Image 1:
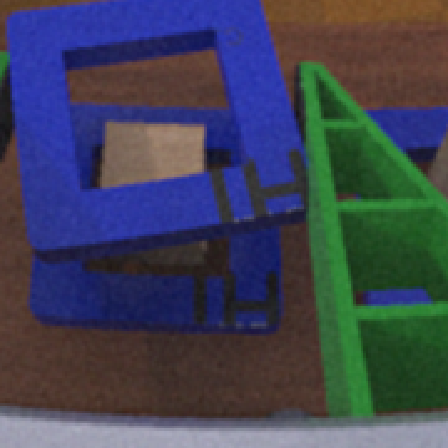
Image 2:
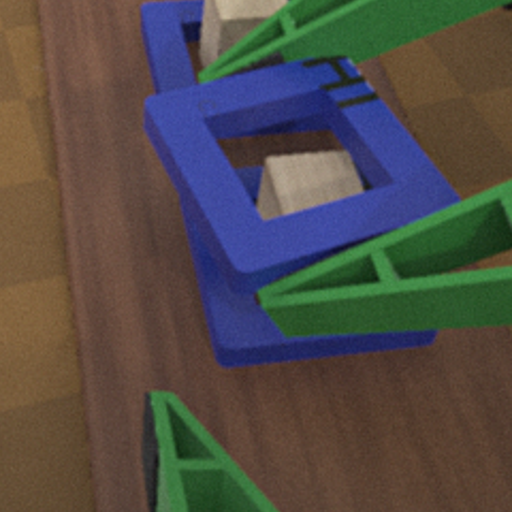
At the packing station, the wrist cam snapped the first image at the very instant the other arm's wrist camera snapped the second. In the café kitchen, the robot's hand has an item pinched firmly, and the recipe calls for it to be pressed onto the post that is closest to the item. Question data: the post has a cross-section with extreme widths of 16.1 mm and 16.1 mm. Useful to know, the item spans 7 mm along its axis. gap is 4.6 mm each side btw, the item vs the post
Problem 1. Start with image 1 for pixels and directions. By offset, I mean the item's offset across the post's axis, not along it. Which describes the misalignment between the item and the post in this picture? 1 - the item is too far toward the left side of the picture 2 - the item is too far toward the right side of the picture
2

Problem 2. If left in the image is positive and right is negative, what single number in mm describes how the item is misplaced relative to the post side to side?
-1.0 mm

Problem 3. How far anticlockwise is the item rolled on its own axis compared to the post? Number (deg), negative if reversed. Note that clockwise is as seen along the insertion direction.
13

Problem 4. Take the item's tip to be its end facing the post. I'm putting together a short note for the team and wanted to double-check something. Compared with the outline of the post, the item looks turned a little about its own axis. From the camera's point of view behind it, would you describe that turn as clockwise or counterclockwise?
Counterclockwise

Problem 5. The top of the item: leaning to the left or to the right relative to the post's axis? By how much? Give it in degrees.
0 degrees

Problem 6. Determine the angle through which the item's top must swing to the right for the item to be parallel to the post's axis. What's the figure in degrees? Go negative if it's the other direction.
0

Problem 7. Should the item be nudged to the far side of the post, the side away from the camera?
No

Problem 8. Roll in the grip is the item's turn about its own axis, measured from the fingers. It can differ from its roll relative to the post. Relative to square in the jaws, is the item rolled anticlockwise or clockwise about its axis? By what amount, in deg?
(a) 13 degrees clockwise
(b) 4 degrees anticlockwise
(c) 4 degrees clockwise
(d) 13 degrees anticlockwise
d
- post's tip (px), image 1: (152, 167)
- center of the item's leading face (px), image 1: (153, 126)
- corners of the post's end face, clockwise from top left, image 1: (106, 122), (203, 125), (201, 214), (98, 210)
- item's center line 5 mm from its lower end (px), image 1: (151, 111)
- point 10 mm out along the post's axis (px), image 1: (148, 139)
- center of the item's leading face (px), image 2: (290, 174)
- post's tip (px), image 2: (318, 185)
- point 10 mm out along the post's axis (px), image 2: (327, 149)
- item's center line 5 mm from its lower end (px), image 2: (294, 156)
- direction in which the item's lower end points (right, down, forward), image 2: [-0.03, 0.73, 0.68]
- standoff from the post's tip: 3.7 mm
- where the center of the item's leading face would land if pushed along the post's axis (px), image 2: (288, 188)
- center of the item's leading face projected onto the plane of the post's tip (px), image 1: (154, 136)

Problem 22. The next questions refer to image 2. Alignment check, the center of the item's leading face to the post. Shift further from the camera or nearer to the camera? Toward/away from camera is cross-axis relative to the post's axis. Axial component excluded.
further

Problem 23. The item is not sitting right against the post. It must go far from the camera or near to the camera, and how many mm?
Far from the camera, by 2.3 mm.
